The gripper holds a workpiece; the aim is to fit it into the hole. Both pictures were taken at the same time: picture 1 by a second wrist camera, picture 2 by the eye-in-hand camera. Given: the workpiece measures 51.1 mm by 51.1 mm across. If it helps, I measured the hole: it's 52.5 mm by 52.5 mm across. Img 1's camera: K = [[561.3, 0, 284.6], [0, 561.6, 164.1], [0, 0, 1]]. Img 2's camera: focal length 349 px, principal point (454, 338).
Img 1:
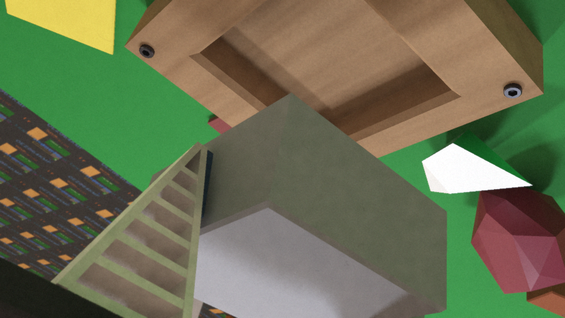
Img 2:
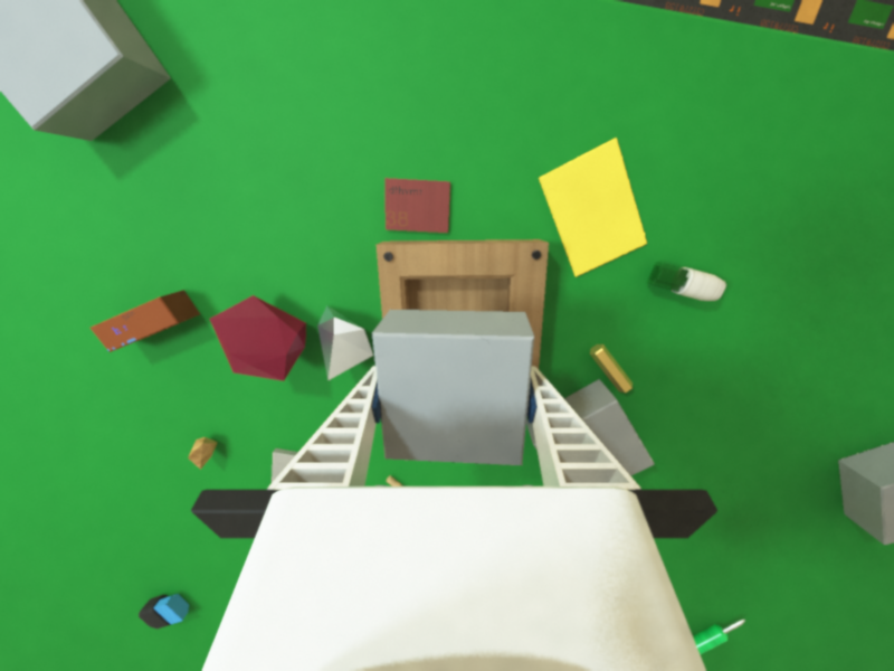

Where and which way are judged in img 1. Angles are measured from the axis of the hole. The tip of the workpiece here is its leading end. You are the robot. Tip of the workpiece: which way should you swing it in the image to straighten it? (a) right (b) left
a
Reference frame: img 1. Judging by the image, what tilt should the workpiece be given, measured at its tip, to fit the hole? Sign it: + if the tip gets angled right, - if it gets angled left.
5°
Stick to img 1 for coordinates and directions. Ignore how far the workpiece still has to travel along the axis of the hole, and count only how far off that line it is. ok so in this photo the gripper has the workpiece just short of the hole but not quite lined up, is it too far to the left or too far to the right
too far to the right
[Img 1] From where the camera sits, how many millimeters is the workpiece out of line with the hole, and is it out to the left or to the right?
2.5 mm, to the right
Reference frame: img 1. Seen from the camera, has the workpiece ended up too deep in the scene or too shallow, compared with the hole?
Too shallow
